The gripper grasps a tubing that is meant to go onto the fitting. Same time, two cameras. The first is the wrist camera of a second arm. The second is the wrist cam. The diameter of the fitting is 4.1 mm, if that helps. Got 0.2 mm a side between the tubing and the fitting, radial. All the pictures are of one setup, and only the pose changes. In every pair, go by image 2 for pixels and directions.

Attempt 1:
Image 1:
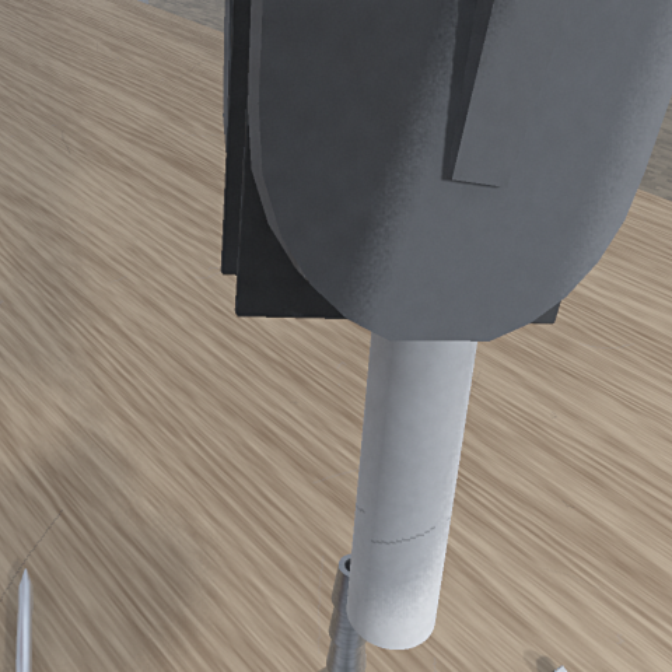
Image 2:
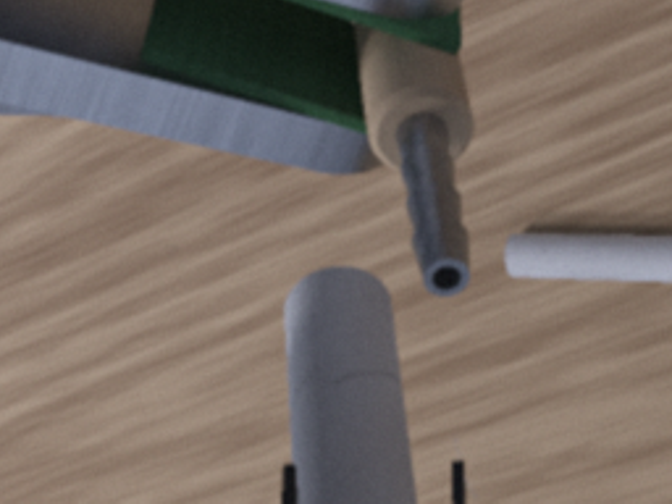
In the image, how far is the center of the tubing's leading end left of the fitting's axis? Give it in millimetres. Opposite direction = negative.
7.5
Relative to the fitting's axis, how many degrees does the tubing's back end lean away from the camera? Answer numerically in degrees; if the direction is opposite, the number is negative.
0

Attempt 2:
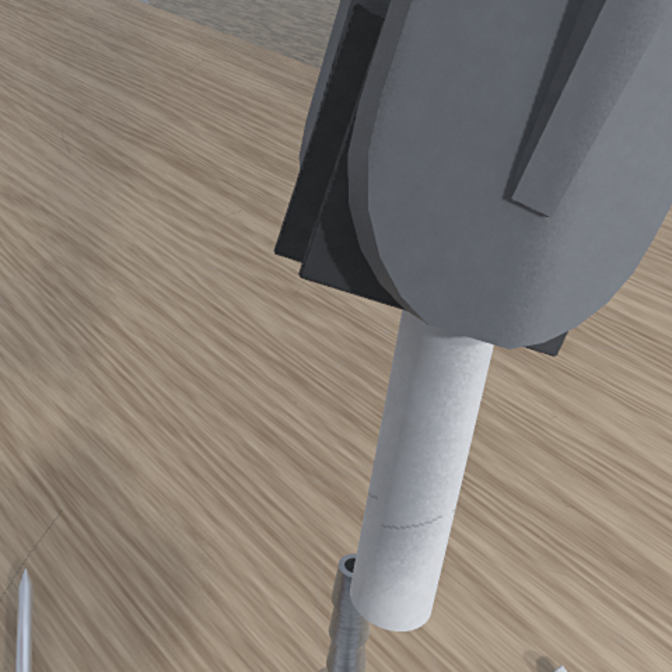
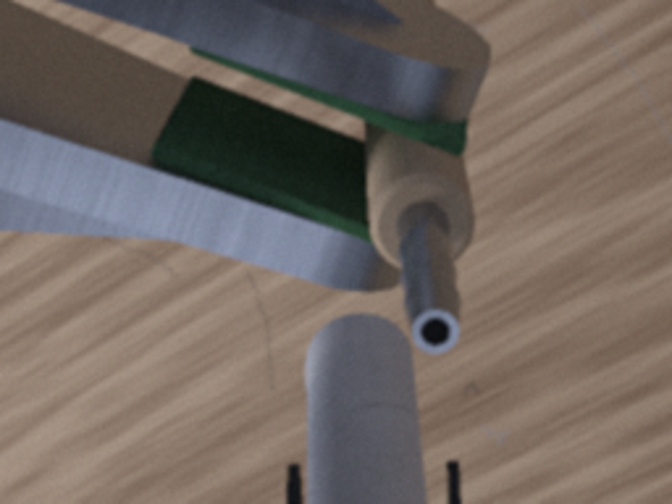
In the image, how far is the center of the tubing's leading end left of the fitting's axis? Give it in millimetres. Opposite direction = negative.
5.2
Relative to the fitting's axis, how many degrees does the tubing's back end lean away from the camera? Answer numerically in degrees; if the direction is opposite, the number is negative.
5
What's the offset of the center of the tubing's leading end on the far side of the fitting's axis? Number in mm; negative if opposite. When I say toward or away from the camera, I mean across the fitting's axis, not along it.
1.1
